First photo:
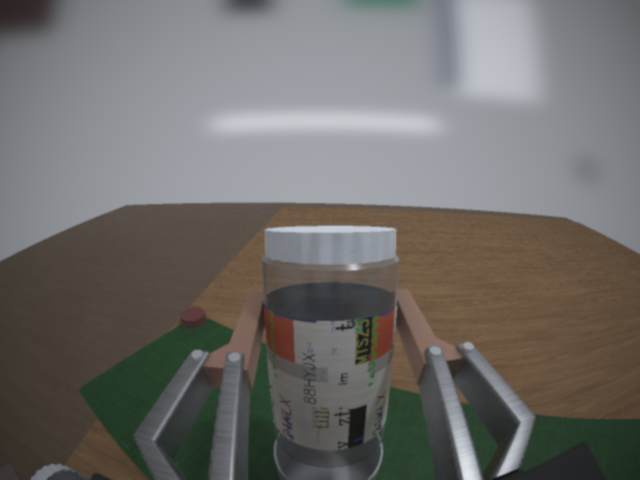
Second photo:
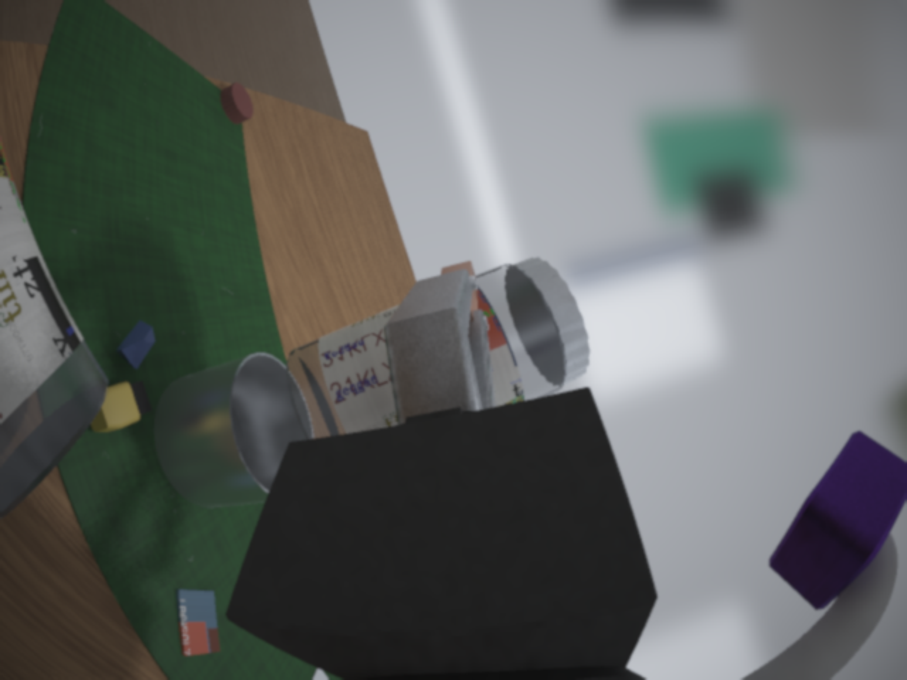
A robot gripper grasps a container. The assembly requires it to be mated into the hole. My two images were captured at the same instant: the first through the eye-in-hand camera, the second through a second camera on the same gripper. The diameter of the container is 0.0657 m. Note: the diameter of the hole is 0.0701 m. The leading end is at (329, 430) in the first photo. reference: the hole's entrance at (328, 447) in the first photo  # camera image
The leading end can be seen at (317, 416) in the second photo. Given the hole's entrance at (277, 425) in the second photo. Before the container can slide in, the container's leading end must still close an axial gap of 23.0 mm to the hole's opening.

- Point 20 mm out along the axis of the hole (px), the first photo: (329, 433)
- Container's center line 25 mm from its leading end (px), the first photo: (329, 400)
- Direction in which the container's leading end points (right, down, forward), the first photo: [0.01, 1.00, 0.09]
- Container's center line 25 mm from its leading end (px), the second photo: (366, 396)
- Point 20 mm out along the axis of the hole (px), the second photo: (312, 417)
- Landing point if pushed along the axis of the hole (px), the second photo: (277, 425)
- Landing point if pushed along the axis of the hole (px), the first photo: (328, 448)
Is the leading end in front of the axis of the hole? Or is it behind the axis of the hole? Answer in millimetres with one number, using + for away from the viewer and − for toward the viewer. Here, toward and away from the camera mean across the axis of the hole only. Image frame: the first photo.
0.0
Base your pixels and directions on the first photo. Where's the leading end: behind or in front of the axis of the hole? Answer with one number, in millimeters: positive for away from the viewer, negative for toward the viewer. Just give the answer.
0.0
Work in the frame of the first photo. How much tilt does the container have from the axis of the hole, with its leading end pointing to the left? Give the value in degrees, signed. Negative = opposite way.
-1
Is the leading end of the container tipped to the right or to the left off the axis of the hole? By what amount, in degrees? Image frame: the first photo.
1° right
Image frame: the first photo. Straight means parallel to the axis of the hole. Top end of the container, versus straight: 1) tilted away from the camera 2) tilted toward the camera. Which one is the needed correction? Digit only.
2
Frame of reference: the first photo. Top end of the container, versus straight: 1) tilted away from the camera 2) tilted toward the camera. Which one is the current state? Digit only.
1
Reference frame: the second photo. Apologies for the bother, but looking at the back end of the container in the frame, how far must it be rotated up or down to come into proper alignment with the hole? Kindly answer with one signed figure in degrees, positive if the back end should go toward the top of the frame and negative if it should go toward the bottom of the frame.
-9°
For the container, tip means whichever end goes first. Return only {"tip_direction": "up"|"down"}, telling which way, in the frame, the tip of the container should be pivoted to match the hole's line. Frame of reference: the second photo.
{"tip_direction": "up"}
